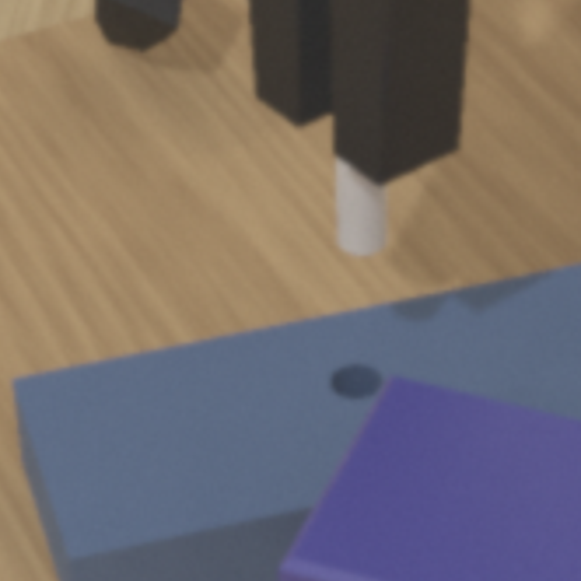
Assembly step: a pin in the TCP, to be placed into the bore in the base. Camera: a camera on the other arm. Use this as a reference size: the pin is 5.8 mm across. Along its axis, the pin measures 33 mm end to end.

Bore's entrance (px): (356, 381)
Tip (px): (362, 244)
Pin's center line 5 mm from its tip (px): (361, 210)
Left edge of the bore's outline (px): (329, 381)
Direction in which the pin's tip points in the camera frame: [0.04, 0.77, 0.63]
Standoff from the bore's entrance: 21.9 mm
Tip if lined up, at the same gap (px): (354, 240)
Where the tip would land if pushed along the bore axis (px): (363, 385)

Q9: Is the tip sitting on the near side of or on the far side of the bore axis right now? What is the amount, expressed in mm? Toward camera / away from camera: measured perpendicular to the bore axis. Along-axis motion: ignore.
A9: Near side, 0.7 mm
